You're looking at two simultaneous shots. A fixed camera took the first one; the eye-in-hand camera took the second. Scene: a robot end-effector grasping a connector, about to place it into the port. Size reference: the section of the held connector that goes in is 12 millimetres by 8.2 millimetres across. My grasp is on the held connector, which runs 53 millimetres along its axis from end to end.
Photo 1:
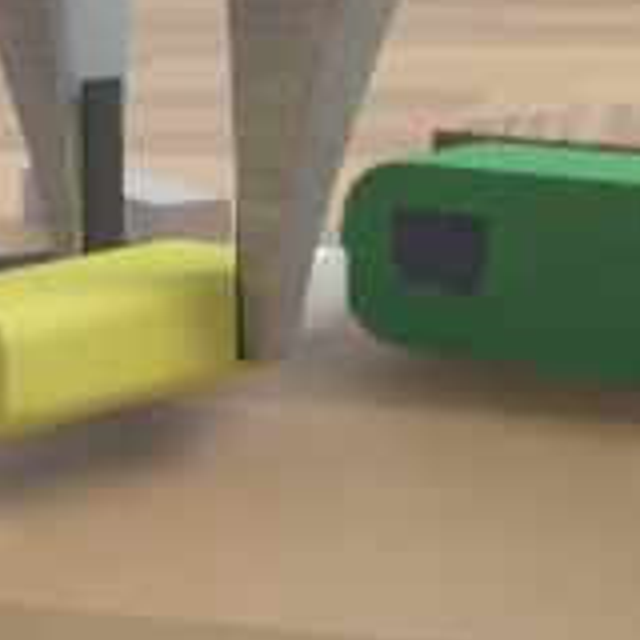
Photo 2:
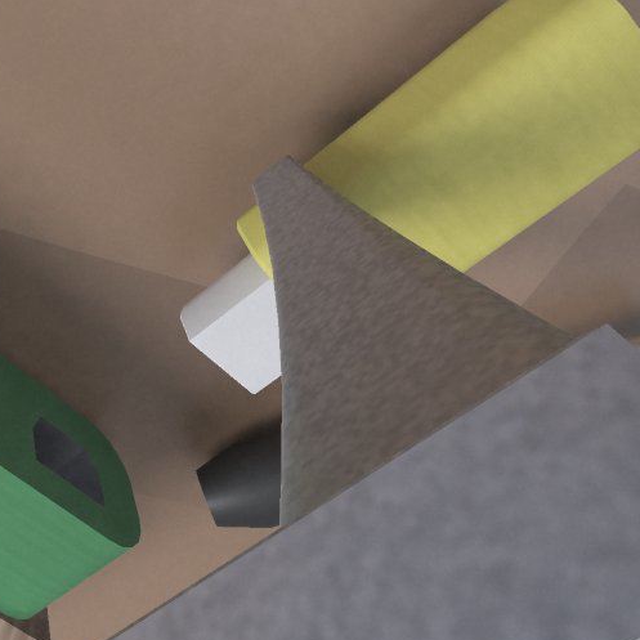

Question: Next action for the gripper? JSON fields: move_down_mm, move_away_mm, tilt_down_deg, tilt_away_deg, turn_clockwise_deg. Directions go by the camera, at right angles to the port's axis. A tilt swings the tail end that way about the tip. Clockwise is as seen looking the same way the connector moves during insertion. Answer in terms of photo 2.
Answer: {"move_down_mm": 0.1, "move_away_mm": 0.1, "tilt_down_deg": 0, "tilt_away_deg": 1, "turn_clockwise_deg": 0}
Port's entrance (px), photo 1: [439, 250]
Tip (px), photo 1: [301, 283]
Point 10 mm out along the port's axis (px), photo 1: [385, 263]
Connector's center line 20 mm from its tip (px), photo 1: [175, 312]
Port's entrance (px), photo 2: [67, 457]
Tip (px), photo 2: [212, 346]
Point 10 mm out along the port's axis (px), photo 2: [123, 414]
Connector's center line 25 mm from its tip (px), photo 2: [385, 215]
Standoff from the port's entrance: 25 mm
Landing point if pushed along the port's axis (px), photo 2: [66, 457]
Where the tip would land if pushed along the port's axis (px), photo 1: [440, 250]
